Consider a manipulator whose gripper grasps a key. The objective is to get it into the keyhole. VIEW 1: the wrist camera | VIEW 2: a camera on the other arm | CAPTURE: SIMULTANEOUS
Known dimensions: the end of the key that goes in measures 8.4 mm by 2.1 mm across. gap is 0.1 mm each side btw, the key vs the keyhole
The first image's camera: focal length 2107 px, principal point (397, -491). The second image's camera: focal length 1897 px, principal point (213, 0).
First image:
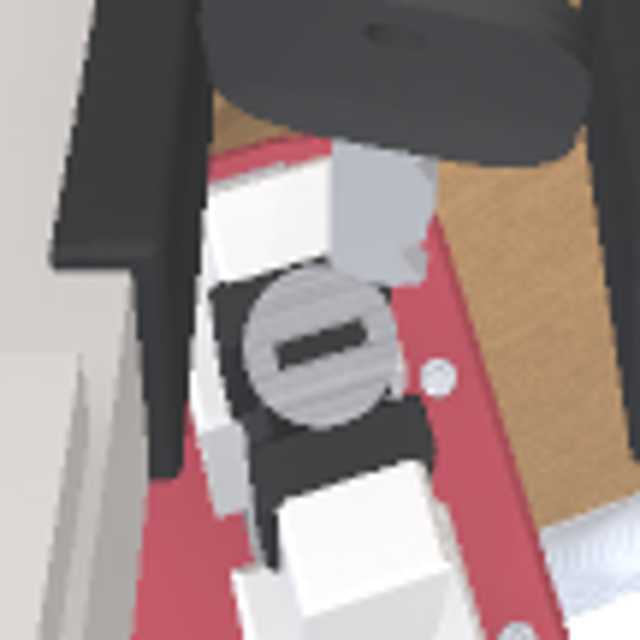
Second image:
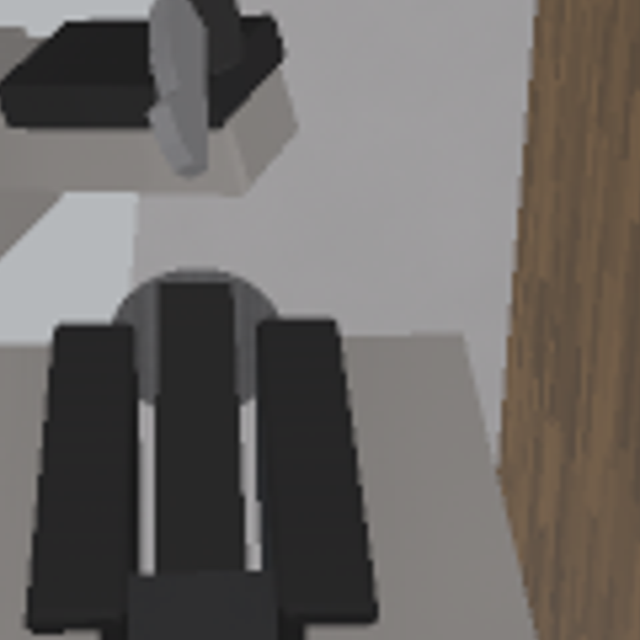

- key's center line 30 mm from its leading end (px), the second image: (176, 13)
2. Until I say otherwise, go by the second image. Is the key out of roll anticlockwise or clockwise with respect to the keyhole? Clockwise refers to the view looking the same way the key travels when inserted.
clockwise
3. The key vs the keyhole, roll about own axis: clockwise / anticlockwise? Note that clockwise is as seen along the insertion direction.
clockwise
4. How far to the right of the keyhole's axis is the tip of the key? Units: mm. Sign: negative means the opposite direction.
-1.4
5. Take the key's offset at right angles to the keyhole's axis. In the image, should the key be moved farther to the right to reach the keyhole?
Yes
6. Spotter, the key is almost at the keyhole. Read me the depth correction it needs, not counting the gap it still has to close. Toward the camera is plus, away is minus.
-4.9 mm
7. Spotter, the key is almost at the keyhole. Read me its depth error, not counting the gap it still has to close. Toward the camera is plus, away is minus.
+4.9 mm
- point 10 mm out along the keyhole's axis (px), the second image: (194, 275)
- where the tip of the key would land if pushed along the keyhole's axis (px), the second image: (178, 293)
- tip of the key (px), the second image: (177, 156)
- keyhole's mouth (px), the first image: (321, 344)
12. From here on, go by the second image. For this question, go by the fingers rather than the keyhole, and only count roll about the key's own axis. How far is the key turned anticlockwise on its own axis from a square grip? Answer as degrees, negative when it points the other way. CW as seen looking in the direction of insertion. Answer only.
-12
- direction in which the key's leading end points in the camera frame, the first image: [-0.03, 0.59, 0.81]
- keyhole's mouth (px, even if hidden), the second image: (196, 344)
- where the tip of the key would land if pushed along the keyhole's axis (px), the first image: (376, 342)
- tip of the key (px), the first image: (381, 271)
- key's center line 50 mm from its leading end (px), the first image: (397, 40)
